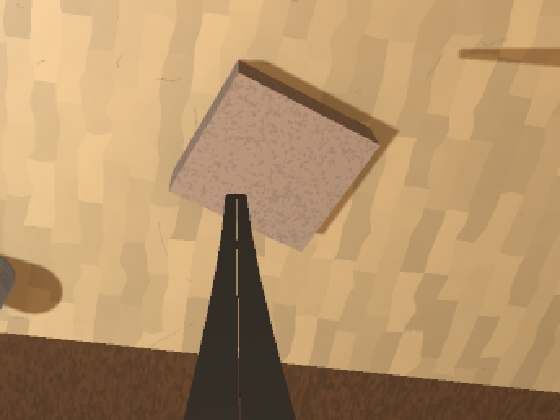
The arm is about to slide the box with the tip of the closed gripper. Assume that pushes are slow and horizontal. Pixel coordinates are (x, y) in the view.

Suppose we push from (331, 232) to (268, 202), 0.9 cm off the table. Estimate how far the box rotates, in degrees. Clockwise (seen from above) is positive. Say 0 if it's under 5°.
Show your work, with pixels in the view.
In the view, it goes mostly left.
The center of mass is at (270, 158).
The push's line passes below the center of mass.
Pushing left, below the center of mass, turns it clockwise.
Answer: 20
